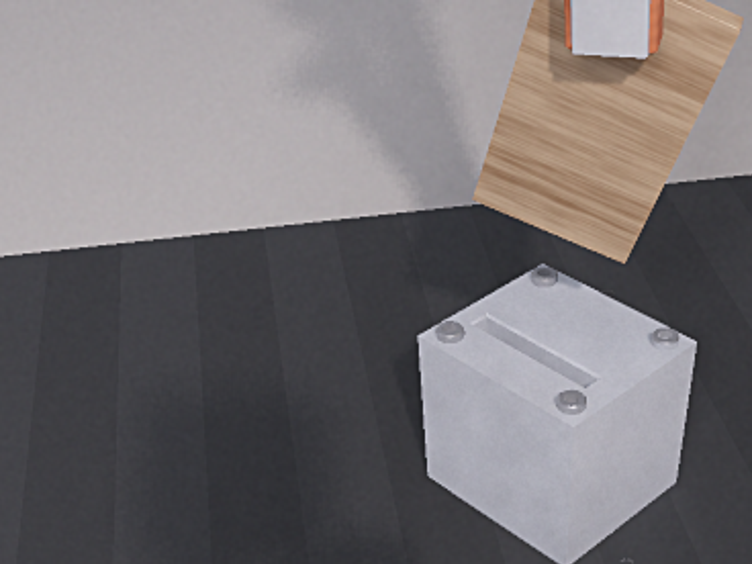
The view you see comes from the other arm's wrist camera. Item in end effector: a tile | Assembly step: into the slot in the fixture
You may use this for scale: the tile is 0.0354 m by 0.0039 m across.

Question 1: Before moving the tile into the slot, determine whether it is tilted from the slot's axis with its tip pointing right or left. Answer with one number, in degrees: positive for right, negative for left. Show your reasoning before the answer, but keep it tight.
Tip at (551, 226)
30 mm back along its center line: (597, 112)
If it were straight, that would be at (555, 85)
The difference has a component of 41.9 px right
At about 5.15 px/mm, that's 41.9 / 5.15 = 8.1 mm
Its top leans asin(8.1 / 30) = 16° that way, so its tip points left
So: -16
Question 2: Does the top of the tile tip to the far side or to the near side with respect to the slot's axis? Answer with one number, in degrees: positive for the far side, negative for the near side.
-14
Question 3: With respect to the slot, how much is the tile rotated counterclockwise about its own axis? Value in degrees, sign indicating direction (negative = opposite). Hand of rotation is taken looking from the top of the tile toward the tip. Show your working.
Across its tip, its midline runs from (474, 194) to (626, 258)
Matched to the slot, that would run from (496, 172) to (607, 281)
So it's rolled about 30° counterclockwise
So: +30
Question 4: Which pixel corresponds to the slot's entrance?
(534, 349)
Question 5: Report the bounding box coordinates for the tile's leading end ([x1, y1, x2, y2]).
[472, 188, 628, 264]
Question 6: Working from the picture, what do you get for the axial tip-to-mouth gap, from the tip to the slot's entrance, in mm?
31.9 mm
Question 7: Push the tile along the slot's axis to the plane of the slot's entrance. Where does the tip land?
(547, 350)
